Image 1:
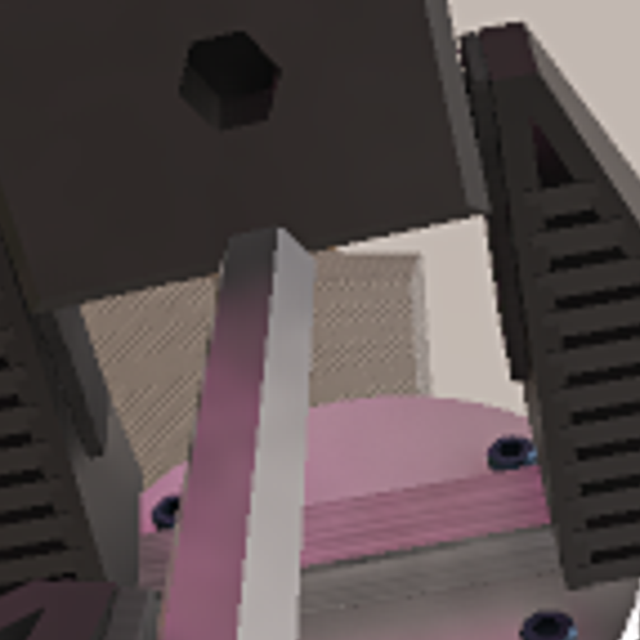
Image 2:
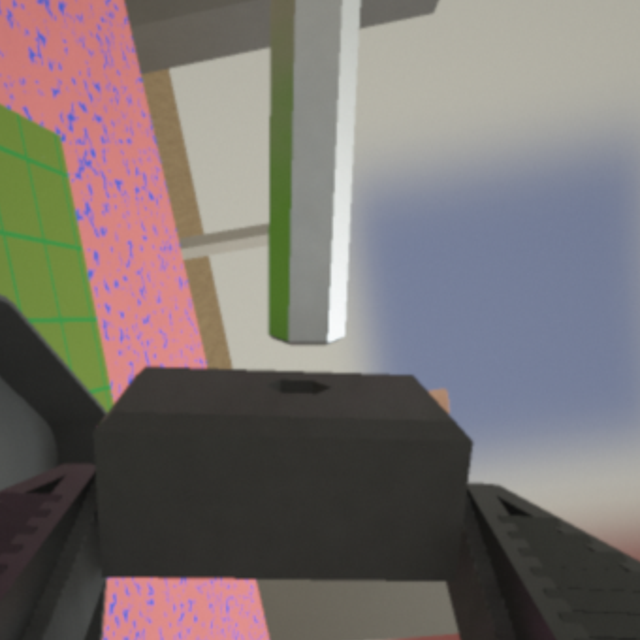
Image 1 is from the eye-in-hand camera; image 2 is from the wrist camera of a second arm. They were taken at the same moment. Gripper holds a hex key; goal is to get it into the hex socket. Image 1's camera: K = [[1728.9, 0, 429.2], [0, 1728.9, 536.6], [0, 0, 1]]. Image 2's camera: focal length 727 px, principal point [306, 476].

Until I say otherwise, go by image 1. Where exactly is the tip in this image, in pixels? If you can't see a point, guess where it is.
[266, 269]
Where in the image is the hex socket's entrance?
[229, 81]
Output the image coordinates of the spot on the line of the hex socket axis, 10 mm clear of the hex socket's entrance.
[221, 123]
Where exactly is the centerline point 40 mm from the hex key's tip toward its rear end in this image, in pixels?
[229, 596]
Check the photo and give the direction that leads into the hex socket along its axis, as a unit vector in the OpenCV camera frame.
[-0.05, -0.49, 0.87]
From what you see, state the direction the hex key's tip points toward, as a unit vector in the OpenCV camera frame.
[-0.04, -0.52, 0.85]
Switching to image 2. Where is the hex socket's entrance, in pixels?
[298, 386]
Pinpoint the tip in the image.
[306, 339]
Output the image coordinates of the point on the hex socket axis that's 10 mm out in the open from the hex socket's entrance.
[302, 290]
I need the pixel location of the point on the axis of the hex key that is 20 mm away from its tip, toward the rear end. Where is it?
[313, 88]
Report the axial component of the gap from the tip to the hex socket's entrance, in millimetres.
6.9 mm
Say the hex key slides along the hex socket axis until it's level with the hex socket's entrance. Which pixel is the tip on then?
[302, 413]
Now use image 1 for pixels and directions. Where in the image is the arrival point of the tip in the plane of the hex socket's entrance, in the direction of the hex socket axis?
[269, 234]
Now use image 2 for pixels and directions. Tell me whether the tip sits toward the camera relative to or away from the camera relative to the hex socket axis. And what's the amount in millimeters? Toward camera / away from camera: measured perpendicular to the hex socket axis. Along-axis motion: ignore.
toward, 11.1 mm
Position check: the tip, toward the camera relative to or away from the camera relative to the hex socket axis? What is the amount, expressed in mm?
toward, 11.1 mm
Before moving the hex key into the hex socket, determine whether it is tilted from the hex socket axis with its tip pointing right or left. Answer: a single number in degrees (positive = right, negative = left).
1
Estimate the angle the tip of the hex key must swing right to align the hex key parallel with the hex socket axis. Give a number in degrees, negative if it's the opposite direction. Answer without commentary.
-1
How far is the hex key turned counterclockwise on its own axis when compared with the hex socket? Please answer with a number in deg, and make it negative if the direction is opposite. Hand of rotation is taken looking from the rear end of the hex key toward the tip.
1
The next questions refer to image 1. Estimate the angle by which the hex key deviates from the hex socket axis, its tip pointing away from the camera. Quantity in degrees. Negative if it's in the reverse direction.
-2
